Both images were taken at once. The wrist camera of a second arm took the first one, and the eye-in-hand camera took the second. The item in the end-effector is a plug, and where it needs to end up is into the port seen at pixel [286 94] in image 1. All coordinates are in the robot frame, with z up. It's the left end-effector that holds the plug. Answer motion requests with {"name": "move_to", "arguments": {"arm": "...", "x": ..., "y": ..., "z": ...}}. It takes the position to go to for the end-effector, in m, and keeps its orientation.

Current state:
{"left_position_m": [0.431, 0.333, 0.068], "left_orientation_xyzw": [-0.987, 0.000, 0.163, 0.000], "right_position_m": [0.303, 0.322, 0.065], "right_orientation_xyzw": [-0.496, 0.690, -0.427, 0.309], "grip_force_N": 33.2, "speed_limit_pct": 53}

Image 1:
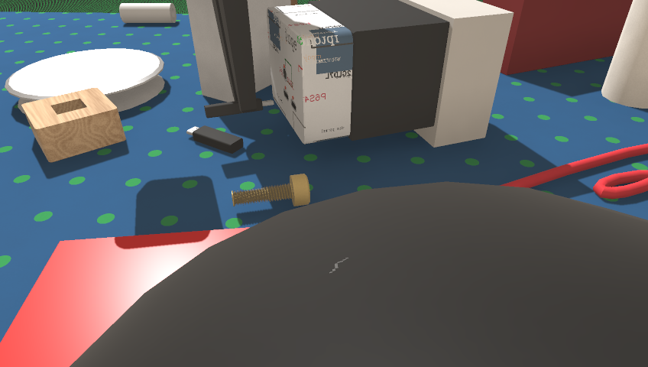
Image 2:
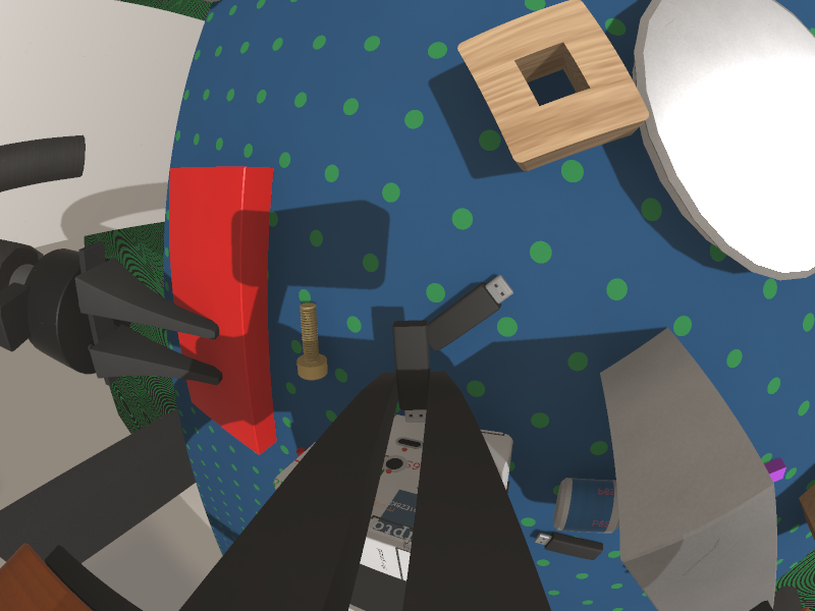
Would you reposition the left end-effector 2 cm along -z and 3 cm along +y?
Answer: {"name": "move_to", "arguments": {"arm": "left", "x": 0.431, "y": 0.363, "z": 0.048}}
